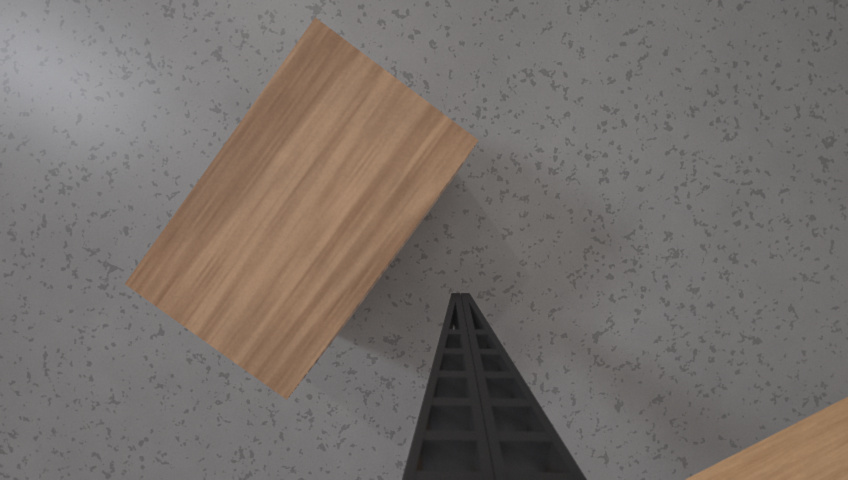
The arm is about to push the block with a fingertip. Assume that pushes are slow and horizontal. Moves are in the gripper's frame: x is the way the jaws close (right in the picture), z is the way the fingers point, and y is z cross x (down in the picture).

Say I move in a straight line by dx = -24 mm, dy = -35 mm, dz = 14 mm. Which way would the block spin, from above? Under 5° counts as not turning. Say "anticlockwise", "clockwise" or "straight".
anticlockwise

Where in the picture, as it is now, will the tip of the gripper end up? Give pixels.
[393, 194]

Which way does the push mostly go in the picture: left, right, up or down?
up

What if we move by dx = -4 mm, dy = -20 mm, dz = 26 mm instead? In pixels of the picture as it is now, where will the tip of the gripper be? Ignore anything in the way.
[445, 224]

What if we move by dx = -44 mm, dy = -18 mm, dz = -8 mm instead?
[319, 268]
